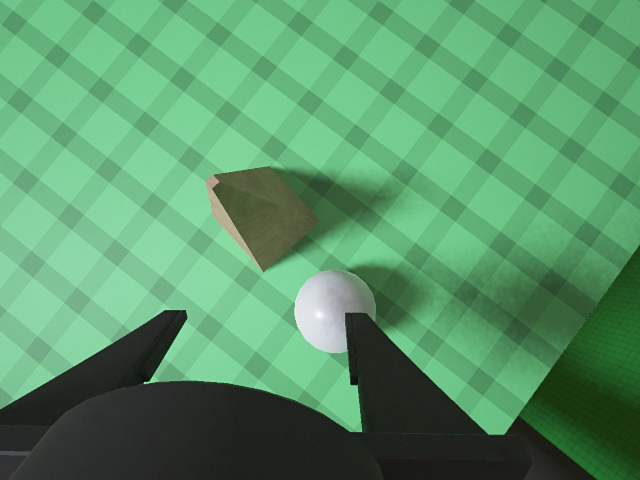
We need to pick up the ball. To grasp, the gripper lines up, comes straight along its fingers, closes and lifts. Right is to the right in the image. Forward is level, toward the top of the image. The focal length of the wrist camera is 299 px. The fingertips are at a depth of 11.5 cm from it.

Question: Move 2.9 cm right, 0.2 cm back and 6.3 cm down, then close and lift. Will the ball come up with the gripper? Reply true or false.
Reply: false

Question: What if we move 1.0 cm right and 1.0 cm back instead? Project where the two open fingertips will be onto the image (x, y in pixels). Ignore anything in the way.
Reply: (212, 339) and (370, 342)

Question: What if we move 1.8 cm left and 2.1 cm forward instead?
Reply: (141, 258) and (297, 260)

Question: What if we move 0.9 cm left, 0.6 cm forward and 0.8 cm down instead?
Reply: (175, 295) and (321, 297)

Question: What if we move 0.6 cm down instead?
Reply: (194, 310) and (343, 312)
